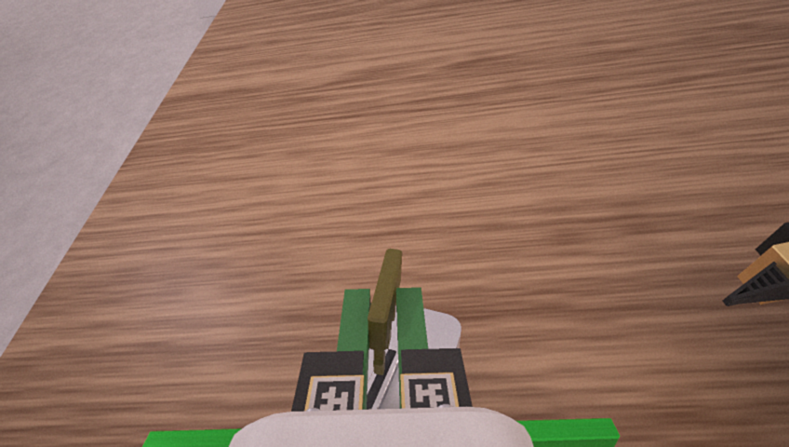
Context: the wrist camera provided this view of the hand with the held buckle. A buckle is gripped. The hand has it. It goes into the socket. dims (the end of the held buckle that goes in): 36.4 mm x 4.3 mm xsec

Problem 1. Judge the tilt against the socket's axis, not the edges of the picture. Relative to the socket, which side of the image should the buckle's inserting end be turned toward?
Right
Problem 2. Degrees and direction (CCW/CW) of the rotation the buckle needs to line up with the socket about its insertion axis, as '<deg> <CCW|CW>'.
11 CW
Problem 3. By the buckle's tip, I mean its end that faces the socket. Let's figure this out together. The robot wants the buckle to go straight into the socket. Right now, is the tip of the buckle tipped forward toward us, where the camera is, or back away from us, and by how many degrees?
Back away from us, 6 degrees.
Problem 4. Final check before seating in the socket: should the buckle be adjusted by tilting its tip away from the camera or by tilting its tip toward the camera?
It should be adjusted by tilting its tip 6° toward the camera.
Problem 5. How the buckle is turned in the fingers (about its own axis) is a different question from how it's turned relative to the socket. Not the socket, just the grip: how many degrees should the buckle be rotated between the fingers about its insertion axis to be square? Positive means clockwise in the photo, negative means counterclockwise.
-11°
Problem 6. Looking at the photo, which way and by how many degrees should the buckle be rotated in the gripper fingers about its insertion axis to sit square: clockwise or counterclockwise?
counterclockwise, 11°
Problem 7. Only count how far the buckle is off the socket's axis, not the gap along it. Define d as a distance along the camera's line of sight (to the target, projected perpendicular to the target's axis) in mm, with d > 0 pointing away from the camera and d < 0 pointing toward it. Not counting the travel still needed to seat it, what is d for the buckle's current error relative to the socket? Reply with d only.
1
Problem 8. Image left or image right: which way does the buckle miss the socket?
Image right
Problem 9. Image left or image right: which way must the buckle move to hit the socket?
Image left
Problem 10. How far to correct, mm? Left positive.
3 mm
